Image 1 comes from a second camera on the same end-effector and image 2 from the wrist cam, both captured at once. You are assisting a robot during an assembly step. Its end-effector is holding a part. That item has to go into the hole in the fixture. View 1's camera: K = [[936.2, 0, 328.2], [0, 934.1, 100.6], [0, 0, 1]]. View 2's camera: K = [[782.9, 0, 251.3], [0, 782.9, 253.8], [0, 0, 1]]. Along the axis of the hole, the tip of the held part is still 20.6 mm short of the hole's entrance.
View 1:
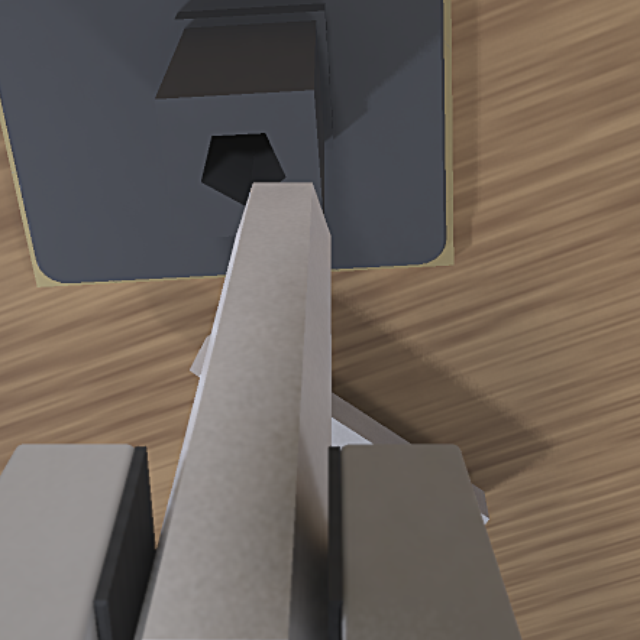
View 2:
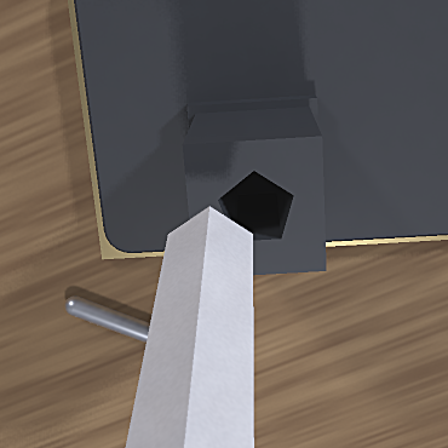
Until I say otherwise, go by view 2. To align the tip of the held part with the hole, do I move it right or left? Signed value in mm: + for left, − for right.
-8.3
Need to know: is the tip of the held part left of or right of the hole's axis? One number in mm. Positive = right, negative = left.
-8.3
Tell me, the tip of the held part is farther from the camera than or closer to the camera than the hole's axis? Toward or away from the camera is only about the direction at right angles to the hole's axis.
Farther
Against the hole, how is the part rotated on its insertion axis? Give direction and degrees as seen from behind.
Clockwise 4°
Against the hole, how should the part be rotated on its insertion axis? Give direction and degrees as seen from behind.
Anticlockwise 4°
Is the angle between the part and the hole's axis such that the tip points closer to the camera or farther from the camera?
Closer
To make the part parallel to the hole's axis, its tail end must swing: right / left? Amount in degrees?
1 degree left
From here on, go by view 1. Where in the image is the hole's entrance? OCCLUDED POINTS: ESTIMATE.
(242, 167)
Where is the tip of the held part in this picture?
(283, 221)
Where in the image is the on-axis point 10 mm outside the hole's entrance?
(237, 194)
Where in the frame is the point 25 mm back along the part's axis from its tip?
(274, 288)
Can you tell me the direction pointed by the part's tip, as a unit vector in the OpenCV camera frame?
[0.00, -0.24, 0.97]
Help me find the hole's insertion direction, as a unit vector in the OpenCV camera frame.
[0.00, -0.40, 0.92]
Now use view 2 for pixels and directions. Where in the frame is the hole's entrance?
(256, 209)
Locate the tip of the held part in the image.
(210, 246)
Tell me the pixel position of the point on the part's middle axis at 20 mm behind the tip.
(205, 305)
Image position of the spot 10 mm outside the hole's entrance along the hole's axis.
(256, 223)
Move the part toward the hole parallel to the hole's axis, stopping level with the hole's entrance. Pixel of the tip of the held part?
(216, 214)
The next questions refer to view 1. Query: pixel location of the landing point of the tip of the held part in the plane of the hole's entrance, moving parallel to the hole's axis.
(288, 162)
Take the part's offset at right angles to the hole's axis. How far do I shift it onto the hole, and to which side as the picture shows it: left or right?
8.2 mm to the left
